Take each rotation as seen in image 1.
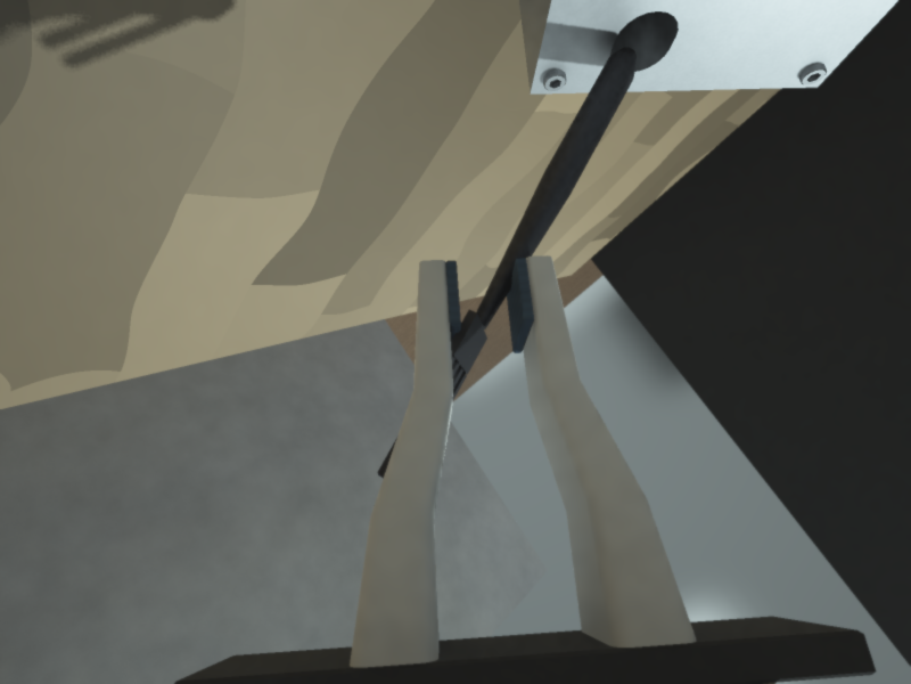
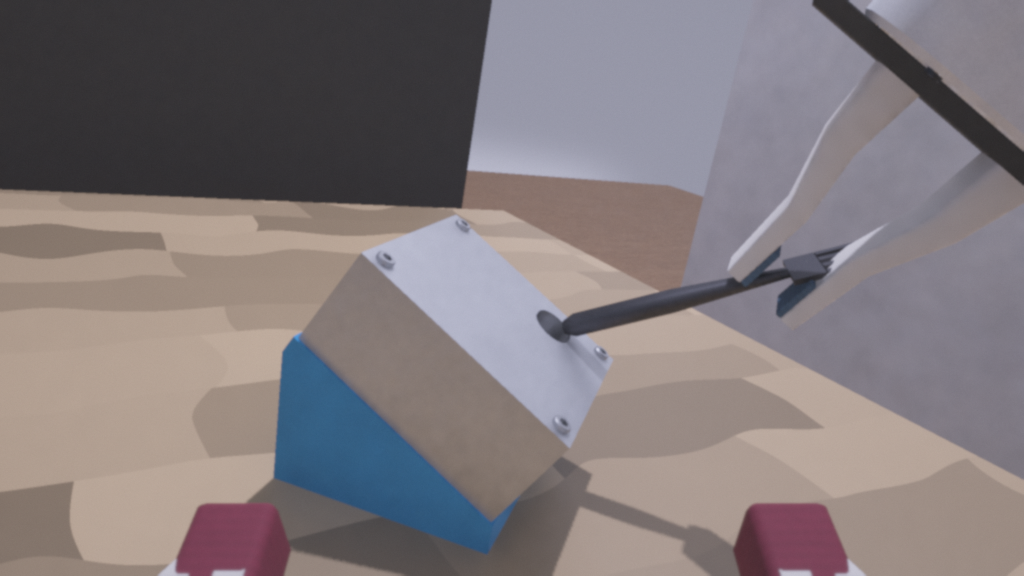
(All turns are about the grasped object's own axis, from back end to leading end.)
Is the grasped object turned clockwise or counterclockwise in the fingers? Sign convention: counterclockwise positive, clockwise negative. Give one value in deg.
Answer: 14
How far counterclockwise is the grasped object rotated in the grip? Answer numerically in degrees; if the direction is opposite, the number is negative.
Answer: 14
